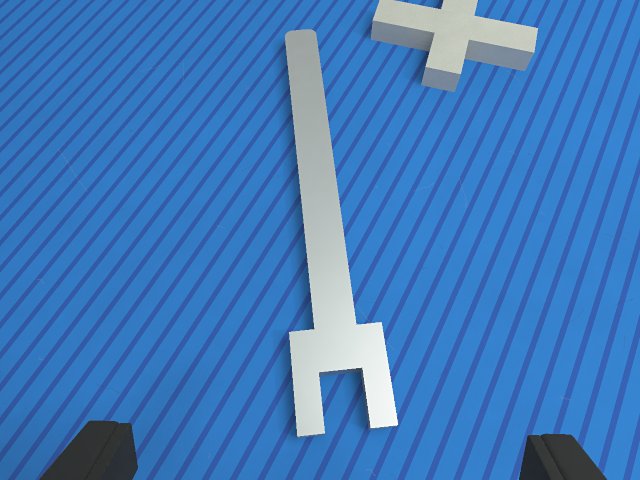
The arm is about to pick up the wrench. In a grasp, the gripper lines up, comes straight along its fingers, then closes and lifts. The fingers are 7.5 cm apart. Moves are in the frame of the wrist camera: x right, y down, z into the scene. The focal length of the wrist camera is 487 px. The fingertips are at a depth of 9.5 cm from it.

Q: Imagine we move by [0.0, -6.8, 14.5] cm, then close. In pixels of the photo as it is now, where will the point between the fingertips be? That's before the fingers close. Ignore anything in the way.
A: [323, 185]

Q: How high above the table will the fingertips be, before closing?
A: 1.7 cm

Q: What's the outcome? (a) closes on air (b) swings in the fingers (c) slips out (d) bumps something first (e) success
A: a
